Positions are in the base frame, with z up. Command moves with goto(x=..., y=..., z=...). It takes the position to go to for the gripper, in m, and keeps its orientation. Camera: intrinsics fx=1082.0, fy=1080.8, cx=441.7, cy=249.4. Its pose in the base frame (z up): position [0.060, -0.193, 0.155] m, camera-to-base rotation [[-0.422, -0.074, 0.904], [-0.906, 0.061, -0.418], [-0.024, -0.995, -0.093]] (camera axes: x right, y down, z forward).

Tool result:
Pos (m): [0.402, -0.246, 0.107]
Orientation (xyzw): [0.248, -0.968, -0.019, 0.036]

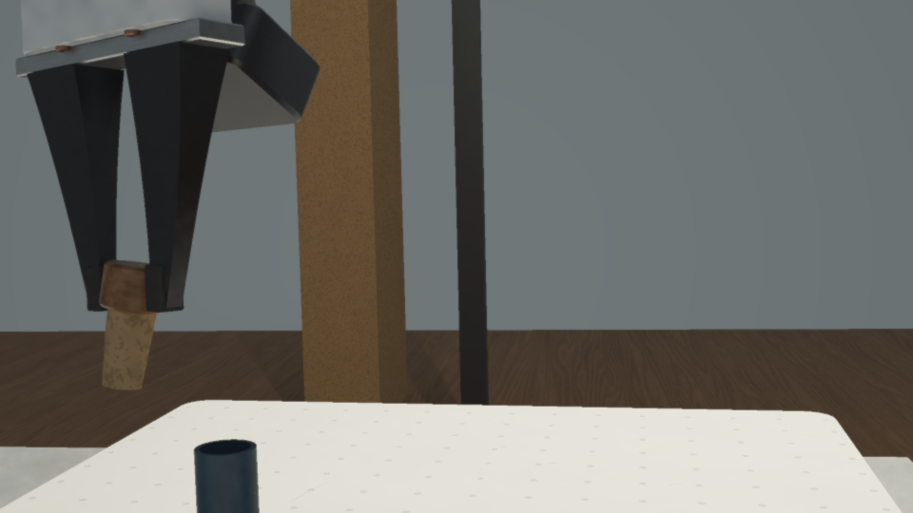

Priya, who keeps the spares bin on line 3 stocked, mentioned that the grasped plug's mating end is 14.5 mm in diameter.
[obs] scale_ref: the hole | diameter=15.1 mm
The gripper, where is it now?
[0.402, -0.246, 0.107]

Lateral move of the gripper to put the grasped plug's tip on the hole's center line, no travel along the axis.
goto(x=0.365, y=-0.269, z=0.107)
